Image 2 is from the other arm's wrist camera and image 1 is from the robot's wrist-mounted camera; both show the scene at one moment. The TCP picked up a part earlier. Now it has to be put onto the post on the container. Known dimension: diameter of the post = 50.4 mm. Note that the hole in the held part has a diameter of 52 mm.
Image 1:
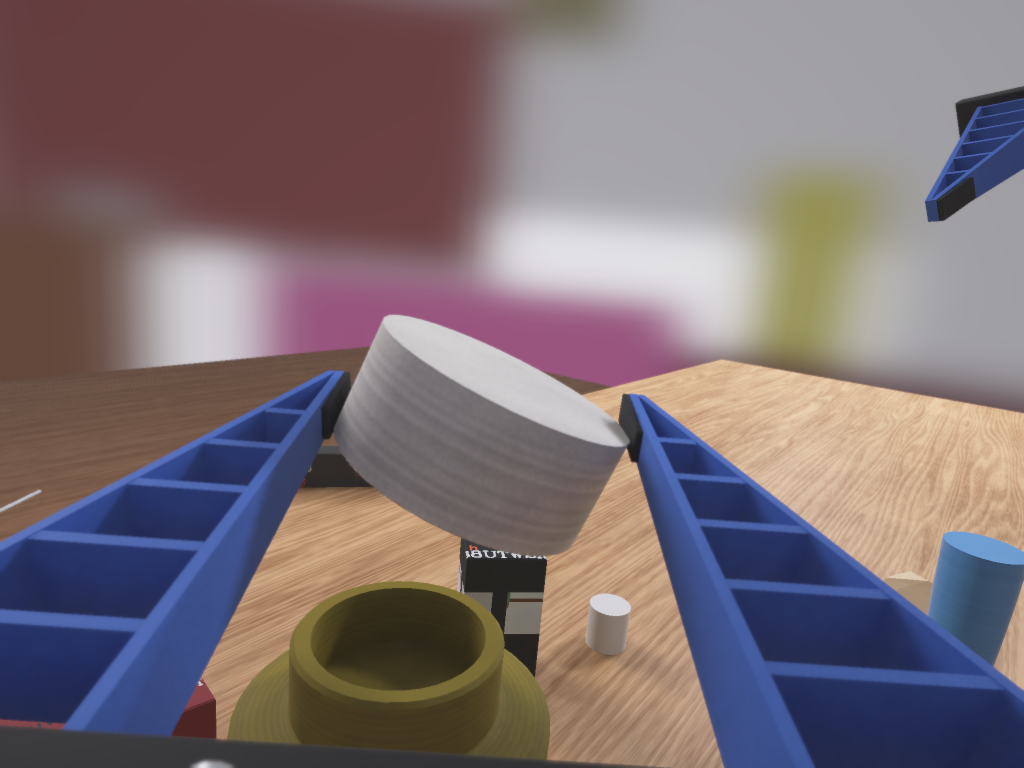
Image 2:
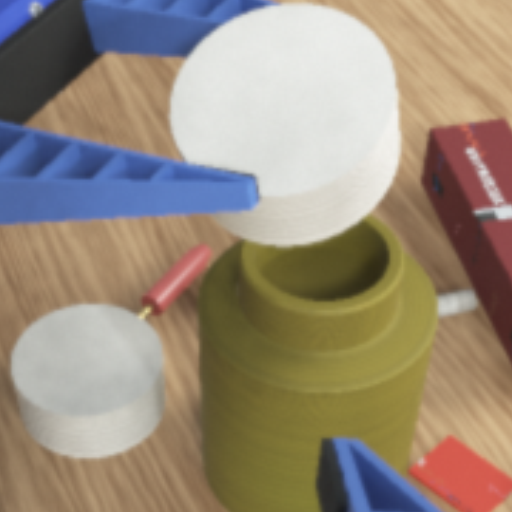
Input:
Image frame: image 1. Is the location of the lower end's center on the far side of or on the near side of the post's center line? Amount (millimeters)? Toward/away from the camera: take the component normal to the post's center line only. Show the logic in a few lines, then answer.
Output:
Image 1: lower end at (458, 476), post at (400, 632)
Image 2: lower end at (293, 152), post at (321, 253)
Let g be the gap along the axis, d the offset away from image 1's camera, and s the offset to the right in image 1
s ≈ 10.9 mm
In image 1 it looks 31.8 mm out along the axis: 0.84 g + 0.55 d - 0.02 s = 31.8
In image 2 it looks -9.9 mm across the axis (right is positive): 0.95 d - 0.32 s = -9.9
Solving: g = 42.5 mm, d = -6.7 mm
Answer: Near side, 6.7 mm

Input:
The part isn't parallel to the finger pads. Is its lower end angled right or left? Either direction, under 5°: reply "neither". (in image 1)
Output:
Left
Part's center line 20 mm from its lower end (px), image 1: (498, 396)
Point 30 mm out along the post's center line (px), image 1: (406, 516)
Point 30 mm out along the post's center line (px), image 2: (328, 174)
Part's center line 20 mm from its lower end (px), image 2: (283, 108)
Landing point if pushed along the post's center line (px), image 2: (286, 269)
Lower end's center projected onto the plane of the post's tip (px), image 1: (445, 650)

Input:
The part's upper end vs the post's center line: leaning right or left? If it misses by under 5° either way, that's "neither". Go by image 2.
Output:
Left

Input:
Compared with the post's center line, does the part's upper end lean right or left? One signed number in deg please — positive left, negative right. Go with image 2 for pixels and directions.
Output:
+9
